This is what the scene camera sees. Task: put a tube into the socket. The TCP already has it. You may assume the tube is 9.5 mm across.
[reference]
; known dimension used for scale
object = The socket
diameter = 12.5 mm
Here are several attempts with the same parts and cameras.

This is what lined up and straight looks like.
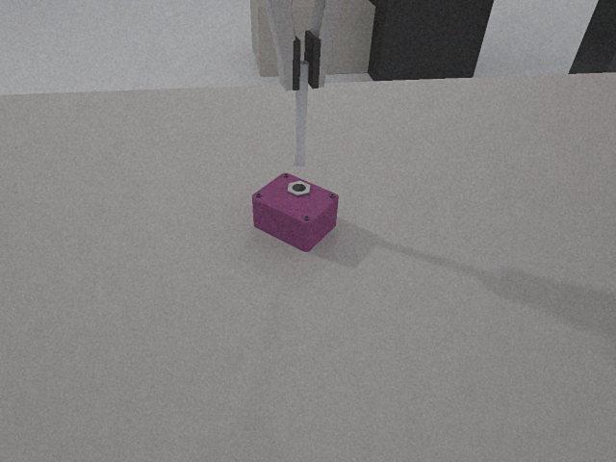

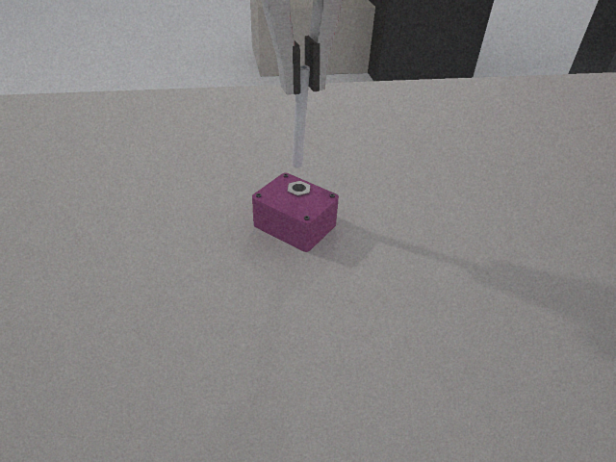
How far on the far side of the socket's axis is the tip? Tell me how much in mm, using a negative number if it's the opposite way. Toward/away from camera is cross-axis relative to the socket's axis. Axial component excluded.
7

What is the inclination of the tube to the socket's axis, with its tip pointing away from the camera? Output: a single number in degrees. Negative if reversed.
1

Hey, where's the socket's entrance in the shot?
(299, 187)

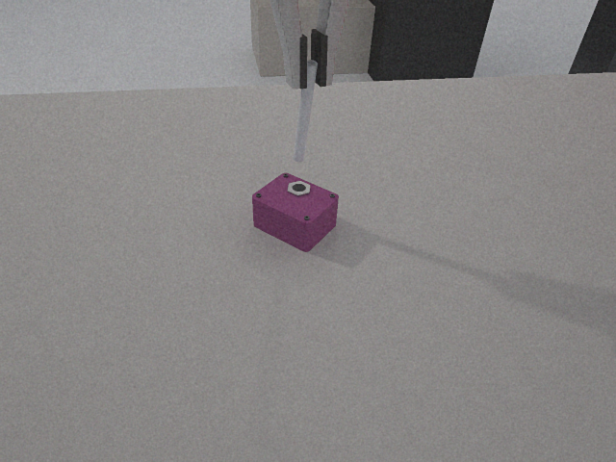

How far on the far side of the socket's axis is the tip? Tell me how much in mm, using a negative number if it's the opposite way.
4

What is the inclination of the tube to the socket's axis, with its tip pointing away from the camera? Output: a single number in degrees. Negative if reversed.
6

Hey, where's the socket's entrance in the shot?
(299, 187)

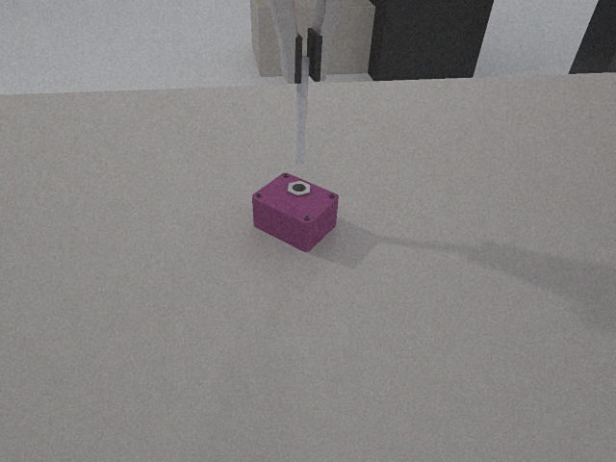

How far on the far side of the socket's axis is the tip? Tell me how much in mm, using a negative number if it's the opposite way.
4

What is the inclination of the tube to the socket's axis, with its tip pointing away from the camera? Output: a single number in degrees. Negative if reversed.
-20

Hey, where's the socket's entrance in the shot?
(299, 187)

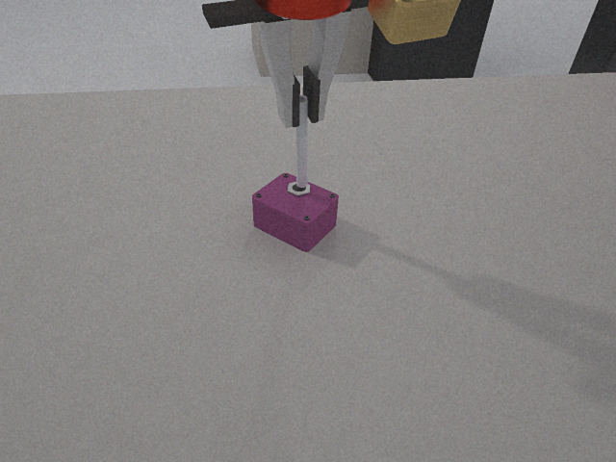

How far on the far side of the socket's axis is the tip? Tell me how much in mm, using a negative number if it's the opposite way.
-4

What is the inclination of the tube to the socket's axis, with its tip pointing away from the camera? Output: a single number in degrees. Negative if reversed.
10

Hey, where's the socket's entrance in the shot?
(299, 187)

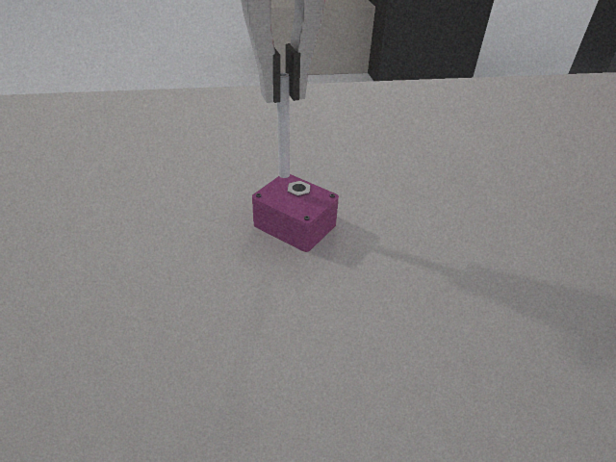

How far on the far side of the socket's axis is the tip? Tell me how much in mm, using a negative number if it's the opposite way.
-4

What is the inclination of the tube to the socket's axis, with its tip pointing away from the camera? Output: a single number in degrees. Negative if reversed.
-2

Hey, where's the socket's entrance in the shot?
(299, 187)

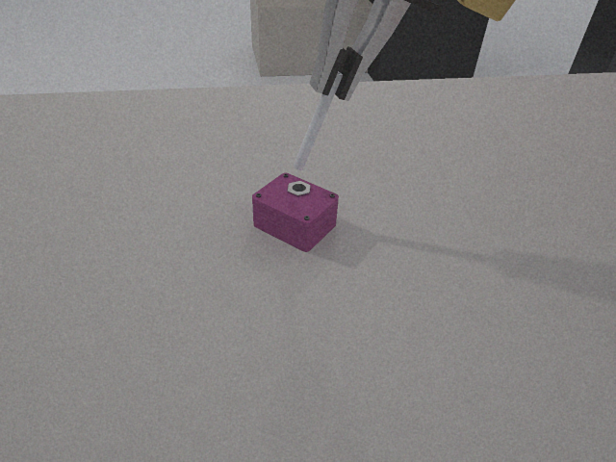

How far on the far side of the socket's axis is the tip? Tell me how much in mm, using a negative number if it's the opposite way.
5

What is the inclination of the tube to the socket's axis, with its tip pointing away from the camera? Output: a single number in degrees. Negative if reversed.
-7

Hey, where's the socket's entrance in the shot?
(299, 187)

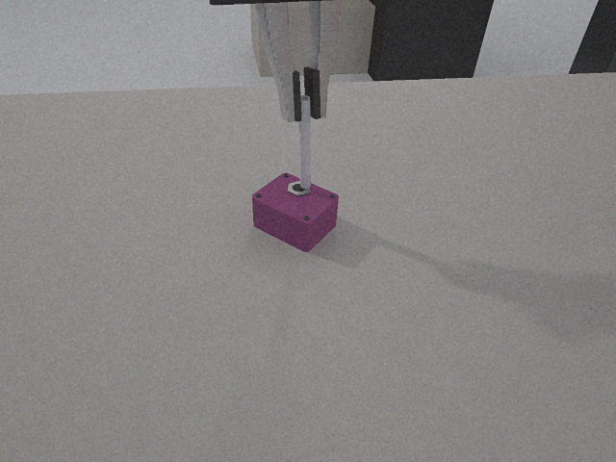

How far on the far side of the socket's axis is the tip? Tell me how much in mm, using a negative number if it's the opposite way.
2

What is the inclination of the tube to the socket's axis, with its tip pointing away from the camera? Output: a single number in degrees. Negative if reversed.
7

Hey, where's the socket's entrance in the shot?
(299, 187)
